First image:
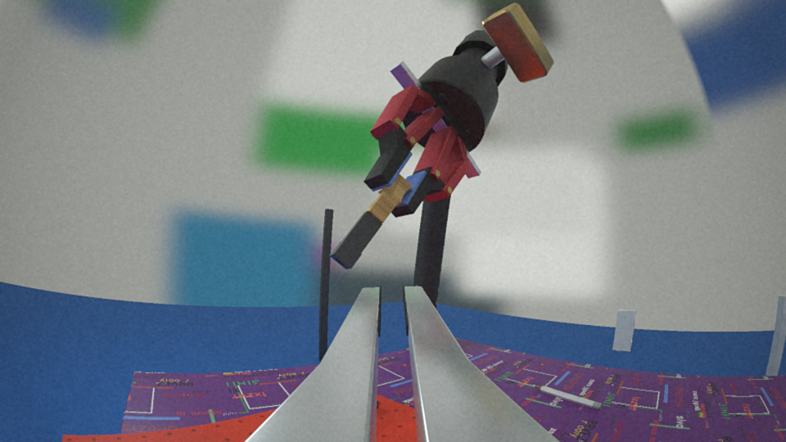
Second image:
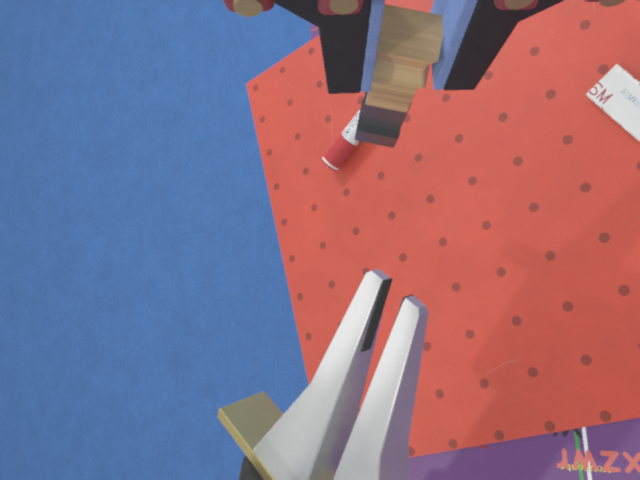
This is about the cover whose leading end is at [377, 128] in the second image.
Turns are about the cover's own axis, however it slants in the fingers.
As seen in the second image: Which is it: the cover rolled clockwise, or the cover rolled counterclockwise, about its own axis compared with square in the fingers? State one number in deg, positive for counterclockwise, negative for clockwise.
-13
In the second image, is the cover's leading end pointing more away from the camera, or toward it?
away
